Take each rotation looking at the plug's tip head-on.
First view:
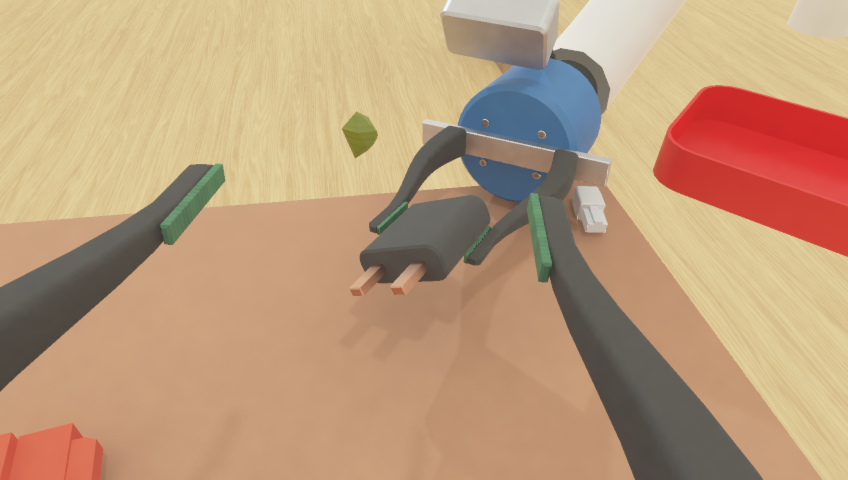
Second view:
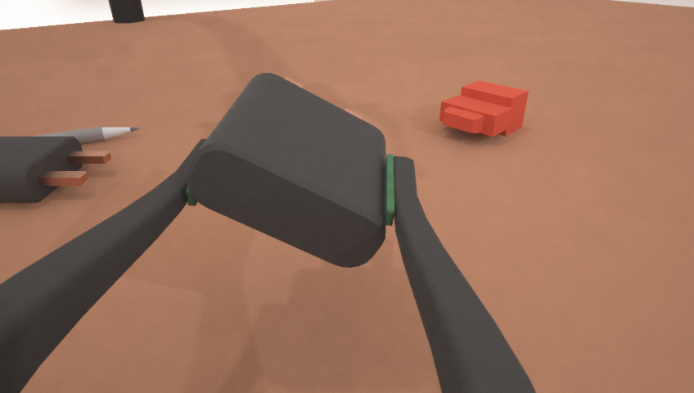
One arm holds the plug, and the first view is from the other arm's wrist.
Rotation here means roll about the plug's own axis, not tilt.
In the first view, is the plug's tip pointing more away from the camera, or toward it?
Toward
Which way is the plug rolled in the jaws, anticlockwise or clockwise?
Anticlockwise
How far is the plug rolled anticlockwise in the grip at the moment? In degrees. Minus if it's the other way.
24
